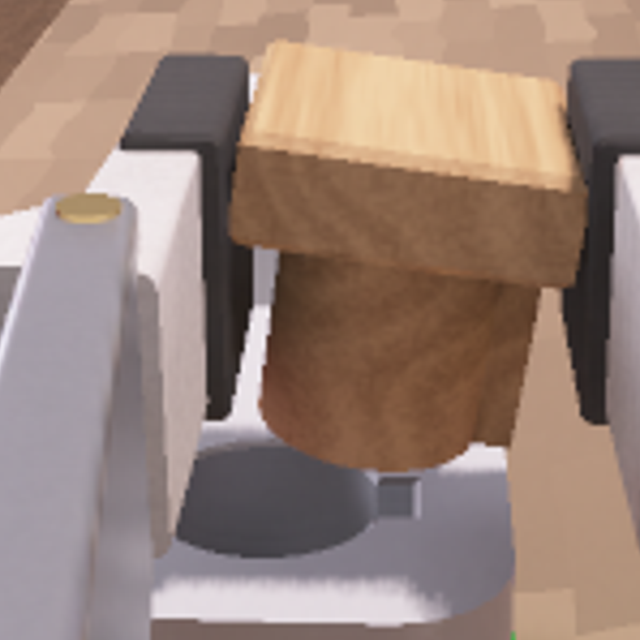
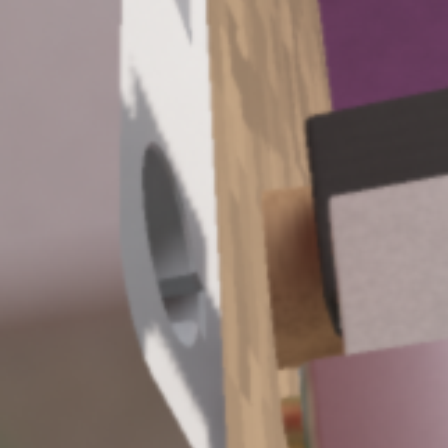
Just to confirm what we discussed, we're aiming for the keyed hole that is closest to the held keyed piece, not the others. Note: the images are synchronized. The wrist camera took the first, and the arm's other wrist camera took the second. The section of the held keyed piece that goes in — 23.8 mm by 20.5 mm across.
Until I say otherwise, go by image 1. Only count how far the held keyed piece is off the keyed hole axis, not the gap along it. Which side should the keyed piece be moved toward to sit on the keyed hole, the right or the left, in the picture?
left

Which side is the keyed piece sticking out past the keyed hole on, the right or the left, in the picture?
right

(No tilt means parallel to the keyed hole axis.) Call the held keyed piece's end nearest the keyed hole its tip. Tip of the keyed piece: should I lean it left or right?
Right.

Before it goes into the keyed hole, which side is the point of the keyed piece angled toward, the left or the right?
It's angled toward the left.

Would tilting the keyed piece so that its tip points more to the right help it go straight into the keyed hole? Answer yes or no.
yes

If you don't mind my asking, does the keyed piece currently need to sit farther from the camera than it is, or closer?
farther
